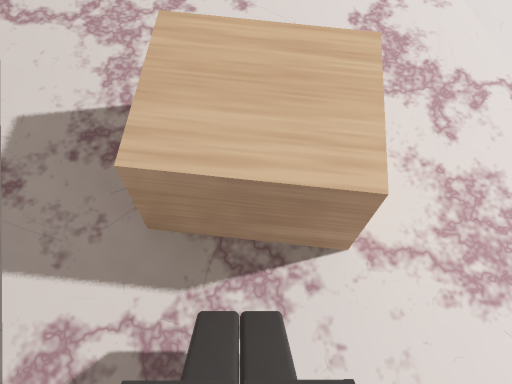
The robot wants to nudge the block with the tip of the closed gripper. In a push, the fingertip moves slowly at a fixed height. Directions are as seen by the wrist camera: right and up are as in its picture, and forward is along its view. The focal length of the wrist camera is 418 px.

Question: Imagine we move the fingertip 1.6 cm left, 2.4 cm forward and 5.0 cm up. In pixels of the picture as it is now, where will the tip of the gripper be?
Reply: (200, 188)

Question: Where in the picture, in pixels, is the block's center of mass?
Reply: (258, 135)

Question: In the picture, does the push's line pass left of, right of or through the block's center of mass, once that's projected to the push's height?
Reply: Left of it

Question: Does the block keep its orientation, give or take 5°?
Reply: No
